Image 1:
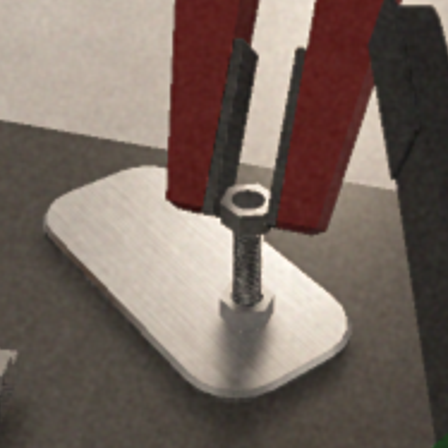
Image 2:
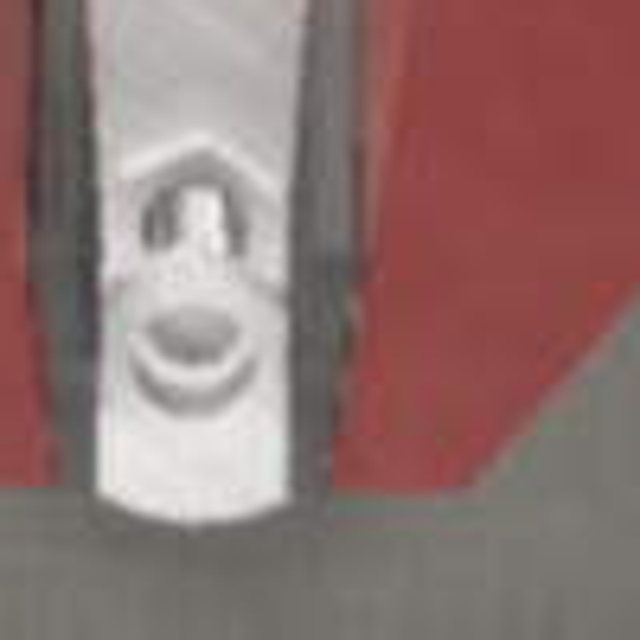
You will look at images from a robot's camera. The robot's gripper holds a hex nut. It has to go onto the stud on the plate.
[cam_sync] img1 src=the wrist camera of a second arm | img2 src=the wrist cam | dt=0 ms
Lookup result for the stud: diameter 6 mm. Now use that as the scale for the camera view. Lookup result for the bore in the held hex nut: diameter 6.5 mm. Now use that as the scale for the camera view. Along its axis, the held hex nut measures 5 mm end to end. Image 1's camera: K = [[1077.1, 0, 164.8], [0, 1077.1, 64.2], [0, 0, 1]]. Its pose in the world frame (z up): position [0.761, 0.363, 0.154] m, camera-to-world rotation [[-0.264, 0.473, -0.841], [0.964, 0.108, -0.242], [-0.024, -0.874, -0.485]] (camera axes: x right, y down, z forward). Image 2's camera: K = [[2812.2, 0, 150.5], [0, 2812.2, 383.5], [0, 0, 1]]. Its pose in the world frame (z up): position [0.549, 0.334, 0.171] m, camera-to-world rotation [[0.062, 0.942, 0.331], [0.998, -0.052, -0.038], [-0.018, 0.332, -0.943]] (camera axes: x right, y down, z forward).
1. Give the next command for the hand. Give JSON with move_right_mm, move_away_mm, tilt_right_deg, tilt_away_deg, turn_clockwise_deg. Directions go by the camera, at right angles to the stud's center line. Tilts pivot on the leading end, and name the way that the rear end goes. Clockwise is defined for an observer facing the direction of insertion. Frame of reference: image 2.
{"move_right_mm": 0.0, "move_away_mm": 0.0, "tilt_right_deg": 0, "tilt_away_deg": 0, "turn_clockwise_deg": 0}
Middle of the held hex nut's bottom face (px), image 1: [248, 221]
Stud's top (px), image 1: [248, 230]
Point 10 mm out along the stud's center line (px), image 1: [248, 188]
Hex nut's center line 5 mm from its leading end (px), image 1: [248, 200]
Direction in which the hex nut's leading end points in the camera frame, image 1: [0.02, 0.87, 0.48]
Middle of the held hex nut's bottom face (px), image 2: [193, 331]
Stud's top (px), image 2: [193, 318]
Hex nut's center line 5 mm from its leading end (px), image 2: [192, 361]
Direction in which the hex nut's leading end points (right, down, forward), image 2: [0.02, -0.33, 0.94]
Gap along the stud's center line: 2.3 mm
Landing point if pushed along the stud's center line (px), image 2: [193, 318]
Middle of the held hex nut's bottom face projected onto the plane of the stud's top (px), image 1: [248, 230]
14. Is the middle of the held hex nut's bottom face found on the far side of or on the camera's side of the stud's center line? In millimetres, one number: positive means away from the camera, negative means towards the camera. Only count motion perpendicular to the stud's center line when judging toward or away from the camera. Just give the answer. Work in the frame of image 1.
0.0
